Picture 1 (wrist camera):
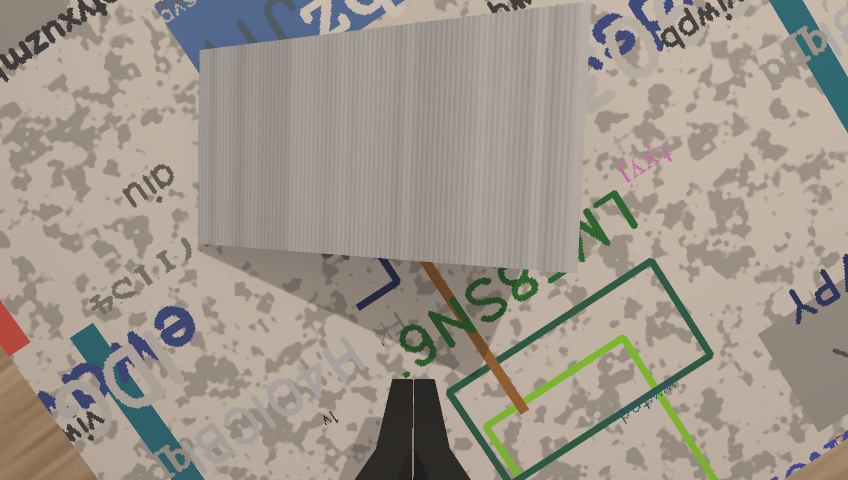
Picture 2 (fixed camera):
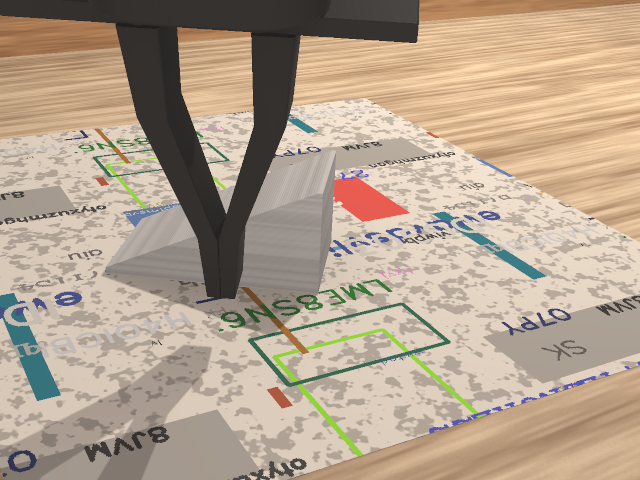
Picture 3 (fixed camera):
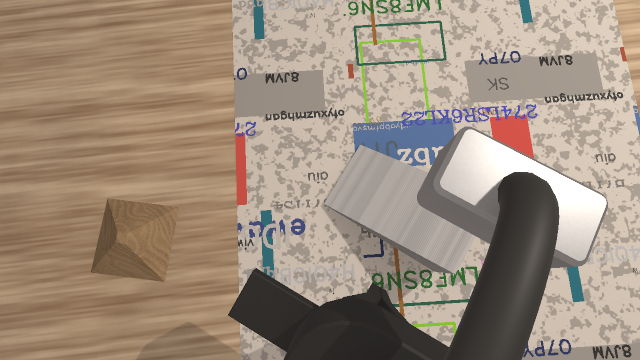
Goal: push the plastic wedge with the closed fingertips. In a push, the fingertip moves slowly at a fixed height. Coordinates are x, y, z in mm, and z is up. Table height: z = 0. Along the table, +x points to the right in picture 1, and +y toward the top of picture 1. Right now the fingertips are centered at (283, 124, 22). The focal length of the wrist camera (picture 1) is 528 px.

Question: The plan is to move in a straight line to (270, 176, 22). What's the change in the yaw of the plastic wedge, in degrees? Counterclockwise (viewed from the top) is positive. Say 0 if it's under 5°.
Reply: -17
